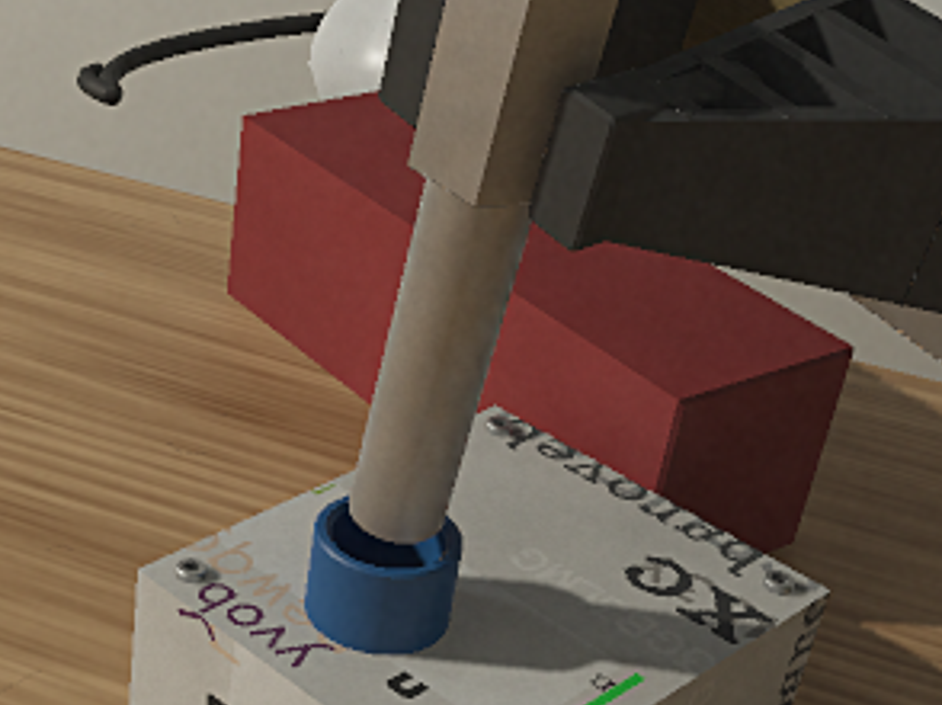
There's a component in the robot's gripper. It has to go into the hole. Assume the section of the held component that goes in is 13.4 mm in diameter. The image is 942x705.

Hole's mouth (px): [389, 531]
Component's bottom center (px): [394, 518]
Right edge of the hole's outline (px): [446, 540]
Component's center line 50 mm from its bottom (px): [475, 212]
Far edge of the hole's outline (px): [394, 500]
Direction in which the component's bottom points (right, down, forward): [-0.10, 0.72, 0.68]
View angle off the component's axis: 49 degrees
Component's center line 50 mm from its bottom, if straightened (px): [448, 182]
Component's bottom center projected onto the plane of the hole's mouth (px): [391, 532]
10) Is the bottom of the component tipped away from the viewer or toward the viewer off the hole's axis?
Away
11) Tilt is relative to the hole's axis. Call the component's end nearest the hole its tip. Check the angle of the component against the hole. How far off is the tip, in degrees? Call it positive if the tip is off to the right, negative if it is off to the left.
-4°
